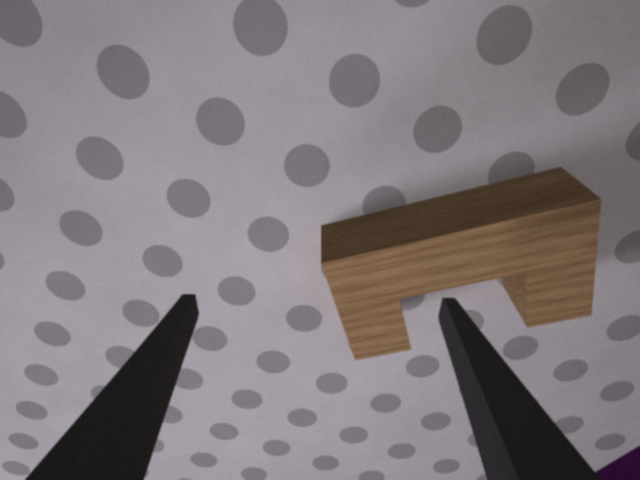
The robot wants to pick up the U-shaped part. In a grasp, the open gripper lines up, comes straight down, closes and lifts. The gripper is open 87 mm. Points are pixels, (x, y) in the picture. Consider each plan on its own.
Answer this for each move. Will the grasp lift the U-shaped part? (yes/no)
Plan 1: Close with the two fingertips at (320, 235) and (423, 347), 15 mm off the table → yes
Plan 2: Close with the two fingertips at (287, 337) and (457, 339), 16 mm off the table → no
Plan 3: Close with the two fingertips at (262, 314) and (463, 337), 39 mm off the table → no
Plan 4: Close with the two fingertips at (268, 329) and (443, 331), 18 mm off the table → yes
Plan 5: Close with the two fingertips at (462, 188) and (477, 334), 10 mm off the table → yes
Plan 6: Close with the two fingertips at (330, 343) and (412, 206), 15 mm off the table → no
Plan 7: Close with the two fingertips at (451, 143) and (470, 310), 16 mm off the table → yes
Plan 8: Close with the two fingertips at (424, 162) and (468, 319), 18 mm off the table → yes
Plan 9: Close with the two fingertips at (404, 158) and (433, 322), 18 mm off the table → yes
